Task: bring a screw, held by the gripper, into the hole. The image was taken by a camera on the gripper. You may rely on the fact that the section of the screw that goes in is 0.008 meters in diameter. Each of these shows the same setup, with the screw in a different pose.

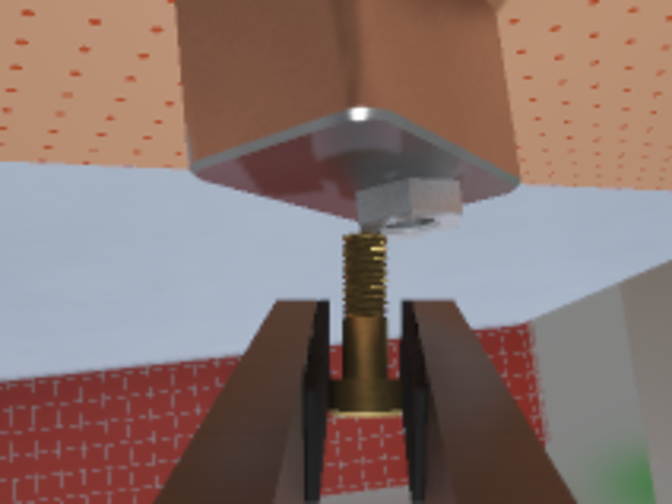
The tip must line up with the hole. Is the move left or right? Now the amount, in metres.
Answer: 0.008 m right
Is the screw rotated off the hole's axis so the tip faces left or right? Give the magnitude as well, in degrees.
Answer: 7° right
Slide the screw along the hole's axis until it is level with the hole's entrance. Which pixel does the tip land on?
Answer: (364, 232)

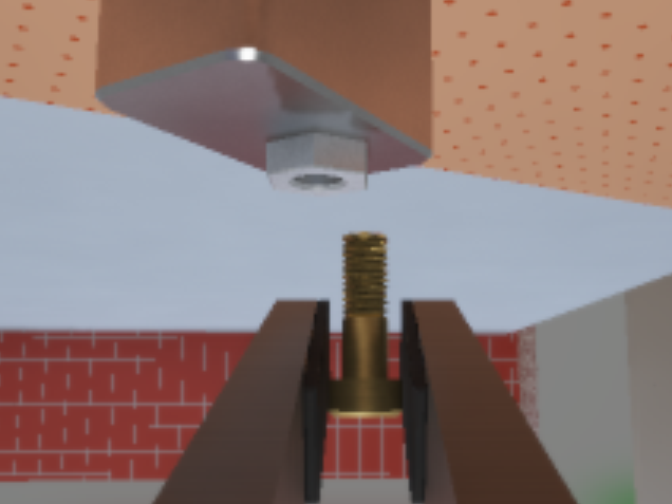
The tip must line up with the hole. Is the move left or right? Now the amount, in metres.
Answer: 0.008 m left
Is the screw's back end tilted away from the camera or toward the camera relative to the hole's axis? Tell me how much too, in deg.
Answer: 0°
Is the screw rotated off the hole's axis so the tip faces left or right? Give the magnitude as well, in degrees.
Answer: 0°
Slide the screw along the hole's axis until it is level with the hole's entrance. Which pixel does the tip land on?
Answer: (365, 175)

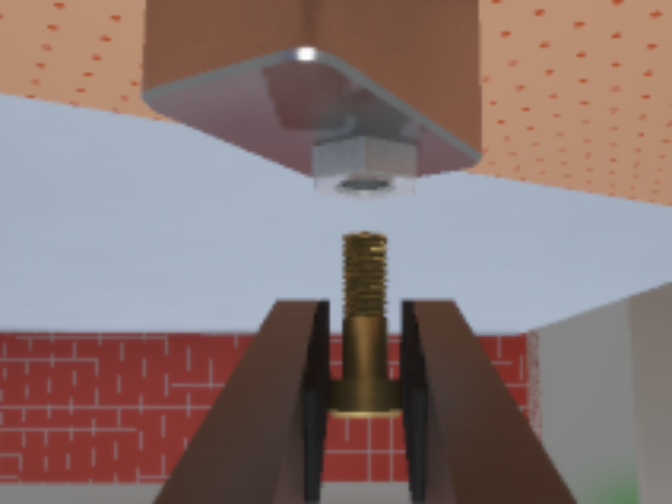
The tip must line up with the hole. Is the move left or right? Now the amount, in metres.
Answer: 0.000 m
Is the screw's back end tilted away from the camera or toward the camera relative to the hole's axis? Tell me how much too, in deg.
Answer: 0°
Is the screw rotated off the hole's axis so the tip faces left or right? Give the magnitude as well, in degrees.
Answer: 0°
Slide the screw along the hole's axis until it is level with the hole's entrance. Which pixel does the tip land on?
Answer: (365, 188)

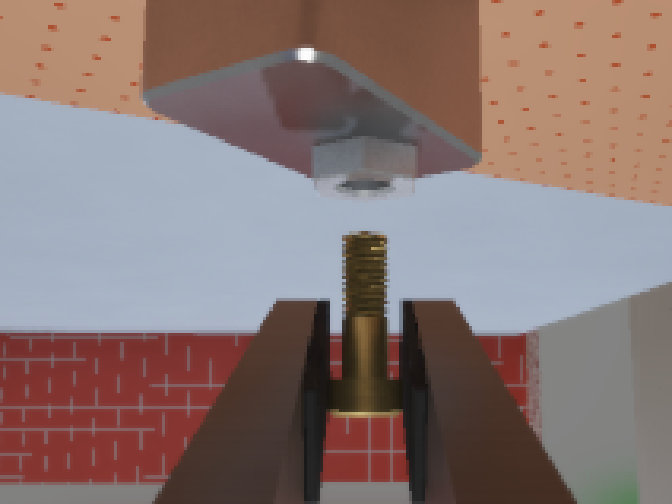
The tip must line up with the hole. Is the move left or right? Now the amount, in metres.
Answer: 0.000 m
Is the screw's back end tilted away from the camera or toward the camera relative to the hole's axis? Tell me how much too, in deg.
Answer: 0°
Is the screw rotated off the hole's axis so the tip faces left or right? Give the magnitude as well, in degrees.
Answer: 0°
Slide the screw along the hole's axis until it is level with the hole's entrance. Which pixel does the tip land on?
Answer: (365, 188)

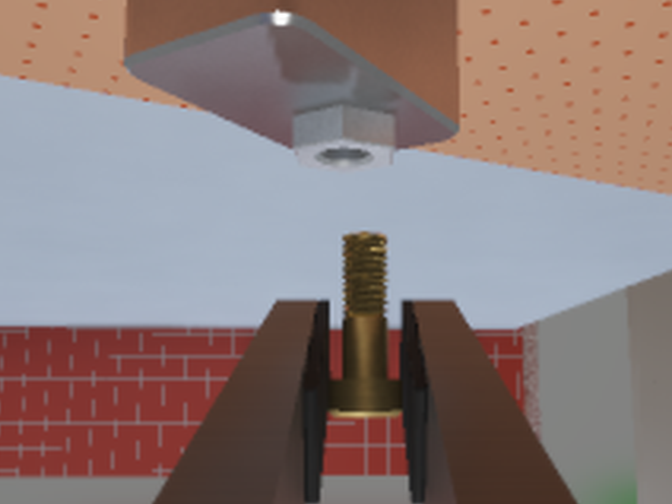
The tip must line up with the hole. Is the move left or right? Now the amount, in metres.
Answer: 0.004 m left
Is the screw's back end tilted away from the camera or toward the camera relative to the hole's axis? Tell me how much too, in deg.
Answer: 0°
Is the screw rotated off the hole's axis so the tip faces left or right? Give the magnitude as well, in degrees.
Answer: 0°
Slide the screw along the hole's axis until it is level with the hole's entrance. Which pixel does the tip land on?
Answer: (365, 153)

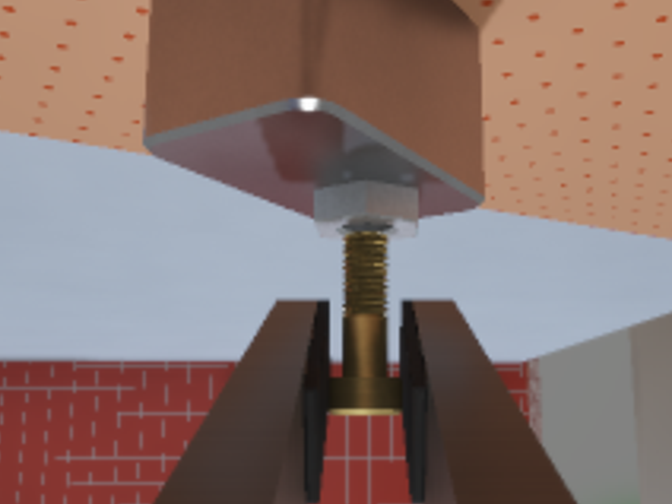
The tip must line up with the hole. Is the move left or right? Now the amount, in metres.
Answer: 0.000 m
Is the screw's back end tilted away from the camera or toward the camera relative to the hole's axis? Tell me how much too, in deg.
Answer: 0°
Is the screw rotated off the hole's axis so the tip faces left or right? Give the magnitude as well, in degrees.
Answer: 0°
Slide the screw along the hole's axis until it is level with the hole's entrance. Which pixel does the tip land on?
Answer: (365, 230)

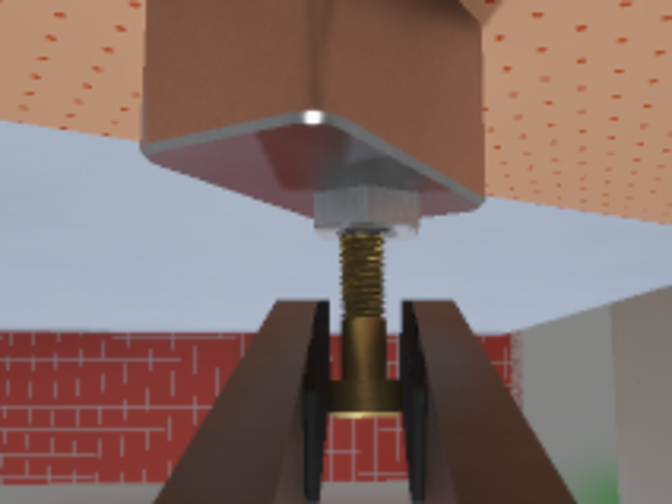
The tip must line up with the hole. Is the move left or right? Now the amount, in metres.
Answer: 0.001 m right
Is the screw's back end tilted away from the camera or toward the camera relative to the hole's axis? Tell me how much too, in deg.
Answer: 0°
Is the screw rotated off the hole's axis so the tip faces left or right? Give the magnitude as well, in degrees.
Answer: 1° left
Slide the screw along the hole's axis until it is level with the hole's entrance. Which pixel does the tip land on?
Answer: (361, 235)

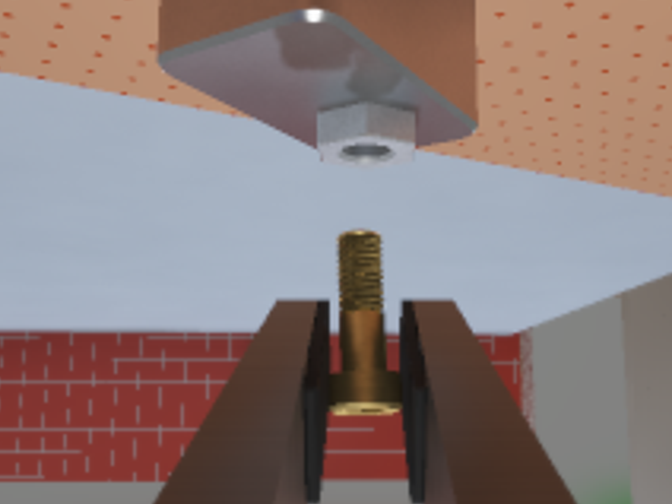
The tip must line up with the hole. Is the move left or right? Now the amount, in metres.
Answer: 0.001 m right
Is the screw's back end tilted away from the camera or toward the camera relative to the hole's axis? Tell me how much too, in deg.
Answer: 6° toward
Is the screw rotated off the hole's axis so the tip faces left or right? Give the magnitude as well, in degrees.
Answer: 2° left
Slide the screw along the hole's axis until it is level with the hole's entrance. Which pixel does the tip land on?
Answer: (359, 147)
